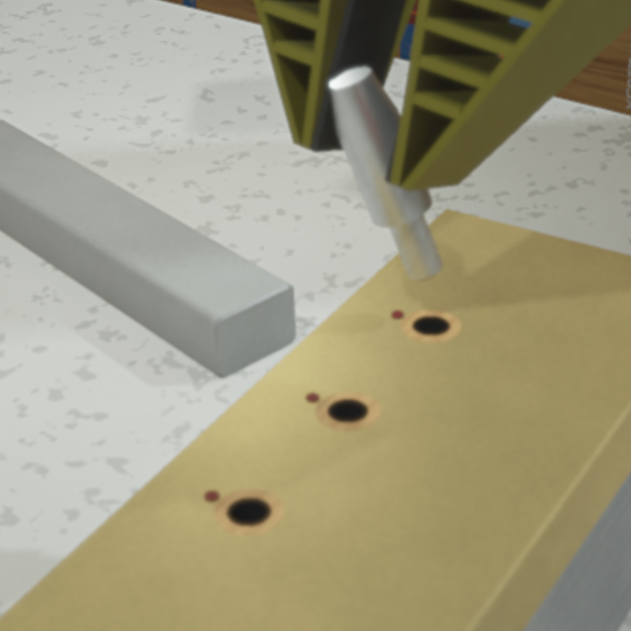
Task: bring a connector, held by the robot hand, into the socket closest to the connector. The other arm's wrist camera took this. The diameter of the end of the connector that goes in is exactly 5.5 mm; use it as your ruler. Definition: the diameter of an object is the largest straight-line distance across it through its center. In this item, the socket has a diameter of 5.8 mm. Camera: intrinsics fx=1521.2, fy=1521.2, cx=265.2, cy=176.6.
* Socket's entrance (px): (431,325)
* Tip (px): (427,274)
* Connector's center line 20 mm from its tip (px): (381,157)
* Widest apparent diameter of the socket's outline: 39 px
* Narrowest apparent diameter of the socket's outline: 21 px
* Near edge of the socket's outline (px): (431,336)
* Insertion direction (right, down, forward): [0.05, 0.89, 0.46]
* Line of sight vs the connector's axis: 64 deg
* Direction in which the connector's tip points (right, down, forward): [0.37, 0.86, 0.34]
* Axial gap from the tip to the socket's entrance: 7.6 mm
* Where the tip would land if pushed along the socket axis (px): (427,317)
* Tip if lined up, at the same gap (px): (431,282)
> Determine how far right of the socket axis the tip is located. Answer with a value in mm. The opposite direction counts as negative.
-0.6
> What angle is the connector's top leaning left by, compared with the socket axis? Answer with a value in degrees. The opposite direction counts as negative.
+19
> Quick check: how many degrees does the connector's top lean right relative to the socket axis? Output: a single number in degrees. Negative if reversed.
-19
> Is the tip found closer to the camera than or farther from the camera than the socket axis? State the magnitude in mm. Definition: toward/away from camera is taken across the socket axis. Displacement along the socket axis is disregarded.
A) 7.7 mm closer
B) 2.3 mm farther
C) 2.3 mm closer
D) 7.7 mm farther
B
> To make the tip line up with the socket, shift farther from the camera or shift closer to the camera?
Closer
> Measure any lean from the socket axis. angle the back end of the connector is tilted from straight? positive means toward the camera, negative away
-4°
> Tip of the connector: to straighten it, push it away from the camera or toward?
Away
